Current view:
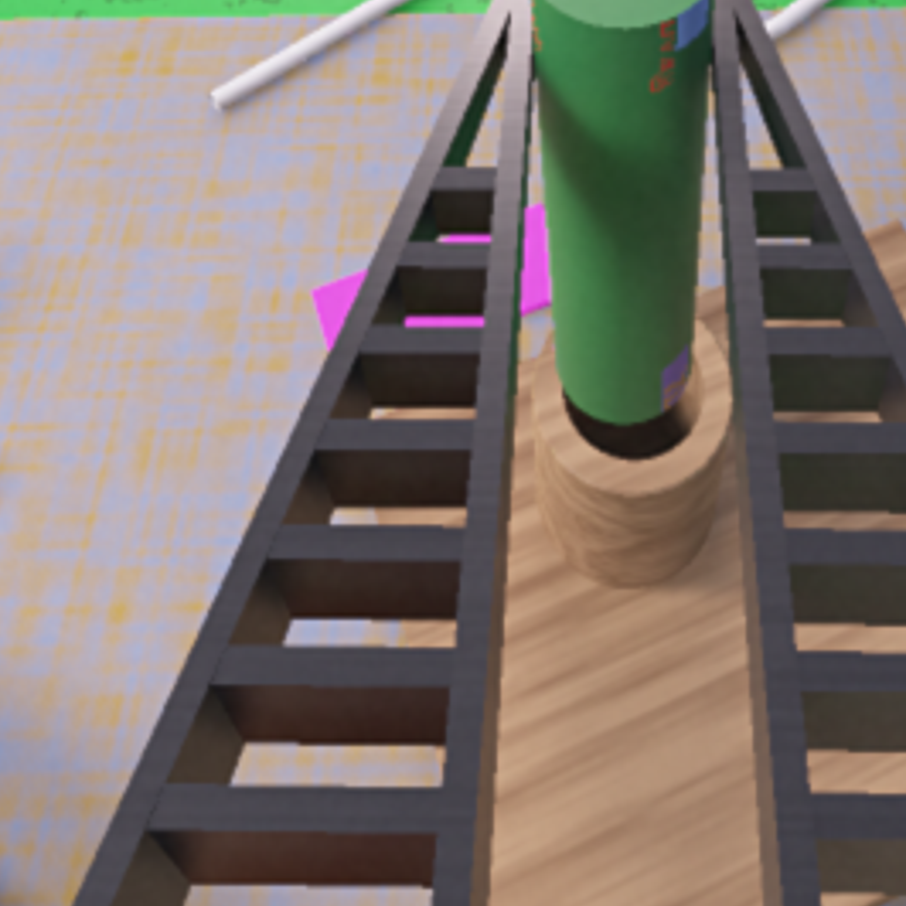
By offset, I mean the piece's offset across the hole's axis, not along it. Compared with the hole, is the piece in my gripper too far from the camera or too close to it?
It's too close to the camera.
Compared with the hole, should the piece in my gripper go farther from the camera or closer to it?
It should go farther from the camera.
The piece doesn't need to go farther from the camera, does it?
Yes, it does.
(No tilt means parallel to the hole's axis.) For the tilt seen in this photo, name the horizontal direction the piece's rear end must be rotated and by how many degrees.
Right, 2°
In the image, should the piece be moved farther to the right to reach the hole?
Yes
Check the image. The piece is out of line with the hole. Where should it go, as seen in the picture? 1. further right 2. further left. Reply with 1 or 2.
1
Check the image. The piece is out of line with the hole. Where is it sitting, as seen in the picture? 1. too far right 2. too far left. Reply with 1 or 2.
2
